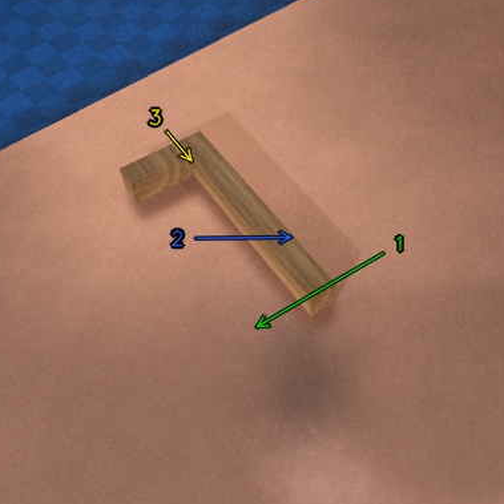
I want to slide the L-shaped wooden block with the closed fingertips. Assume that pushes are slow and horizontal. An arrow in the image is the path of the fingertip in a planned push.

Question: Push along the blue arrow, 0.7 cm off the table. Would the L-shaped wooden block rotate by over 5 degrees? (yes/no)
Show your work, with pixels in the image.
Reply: The push goes from (196, 238) to (290, 237).
In the image, it goes mostly right.
The center of mass is at (230, 206).
The push's line passes below the center of mass.
Pushing right, below the center of mass, turns it counterclockwise.
Answer: yes
